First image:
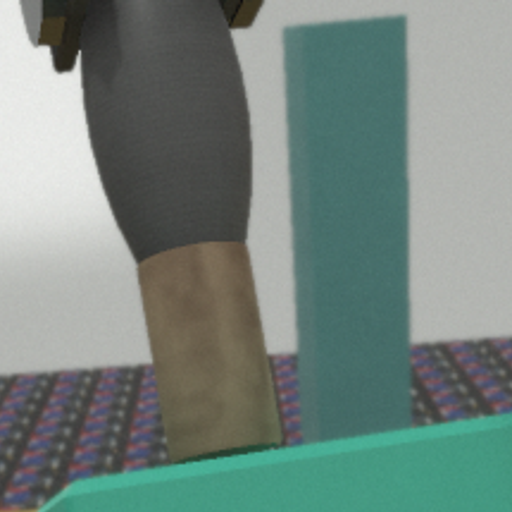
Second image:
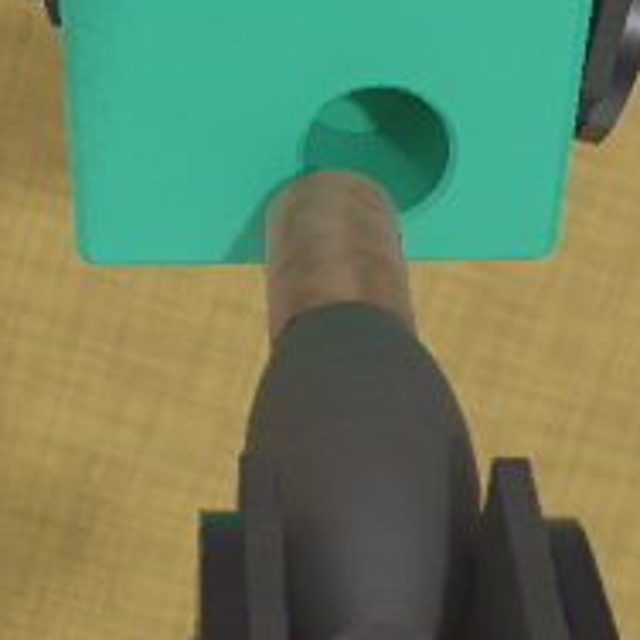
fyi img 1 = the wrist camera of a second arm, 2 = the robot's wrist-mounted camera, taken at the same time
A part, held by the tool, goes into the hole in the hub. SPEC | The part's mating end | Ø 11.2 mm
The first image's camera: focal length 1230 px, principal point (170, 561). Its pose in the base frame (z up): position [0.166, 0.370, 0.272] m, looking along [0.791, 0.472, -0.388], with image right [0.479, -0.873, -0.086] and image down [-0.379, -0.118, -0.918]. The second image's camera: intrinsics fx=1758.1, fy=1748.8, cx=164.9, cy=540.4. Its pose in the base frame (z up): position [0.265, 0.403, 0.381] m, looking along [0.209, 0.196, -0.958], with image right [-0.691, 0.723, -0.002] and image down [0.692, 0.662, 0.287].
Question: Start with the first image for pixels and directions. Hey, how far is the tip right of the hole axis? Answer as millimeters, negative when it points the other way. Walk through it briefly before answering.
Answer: Tip at (226, 454), hole at (207, 475)
Gap along the axis ≈ 2.1 mm
Pushed straight in, it lands at (230, 475)
Its miss has a component of 22.7 px right
Scale that way ≈ 10.49 px/mm
Offset = 22.7 / 10.49 = 2.2 mm
Answer: 2.2

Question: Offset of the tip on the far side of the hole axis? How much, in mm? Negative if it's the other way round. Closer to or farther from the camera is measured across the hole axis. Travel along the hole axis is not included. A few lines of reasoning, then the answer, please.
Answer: The first image: tip at (226, 454), hole at (207, 475)
The second image: tip at (330, 227), hole at (376, 158)
Let g be the gap along the axis, d the offset away from the first image's camera, and s the offset to the right in the first image
s ≈ 2.2 mm
In the first image it looks 1.7 mm out along the axis: 1.0 g - 0.08 d = 1.7
In the second image it looks 4.8 mm out along the axis: 0.48 g + 0.78 d - 0.4 s = 4.8
Solving: g = 2.2 mm, d = 5.9 mm
Answer: 5.9
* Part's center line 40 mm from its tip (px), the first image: (155, 51)
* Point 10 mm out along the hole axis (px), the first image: (188, 369)
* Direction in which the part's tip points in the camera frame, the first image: [0.17, 0.98, -0.01]
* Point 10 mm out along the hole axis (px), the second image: (386, 221)
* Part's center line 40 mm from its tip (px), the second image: (366, 540)
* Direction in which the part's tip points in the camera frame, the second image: [0.01, -0.65, 0.76]
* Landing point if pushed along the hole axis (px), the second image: (328, 214)

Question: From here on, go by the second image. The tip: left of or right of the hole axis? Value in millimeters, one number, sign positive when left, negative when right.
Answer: 4.5
